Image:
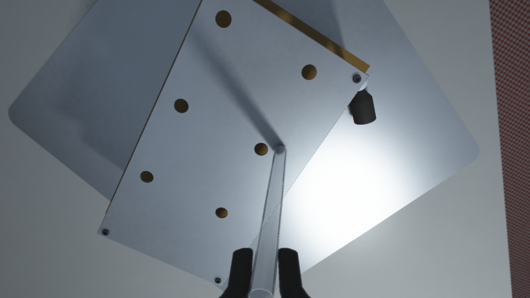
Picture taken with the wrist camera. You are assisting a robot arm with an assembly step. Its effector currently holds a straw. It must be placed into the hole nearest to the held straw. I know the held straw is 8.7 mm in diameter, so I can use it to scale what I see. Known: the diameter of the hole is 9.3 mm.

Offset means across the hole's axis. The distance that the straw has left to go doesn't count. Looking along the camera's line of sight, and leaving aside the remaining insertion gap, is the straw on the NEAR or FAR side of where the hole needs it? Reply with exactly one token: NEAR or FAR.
FAR

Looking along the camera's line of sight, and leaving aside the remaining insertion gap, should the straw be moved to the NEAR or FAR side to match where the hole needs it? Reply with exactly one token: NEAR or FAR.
NEAR

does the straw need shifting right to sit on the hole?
no

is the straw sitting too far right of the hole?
yes

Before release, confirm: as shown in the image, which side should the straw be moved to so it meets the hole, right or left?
Left

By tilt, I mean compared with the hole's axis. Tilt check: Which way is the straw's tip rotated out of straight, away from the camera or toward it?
The tip is rotated 3° toward the camera.

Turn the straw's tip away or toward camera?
away

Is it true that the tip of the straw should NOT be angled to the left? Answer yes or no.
no

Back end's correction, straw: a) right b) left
a
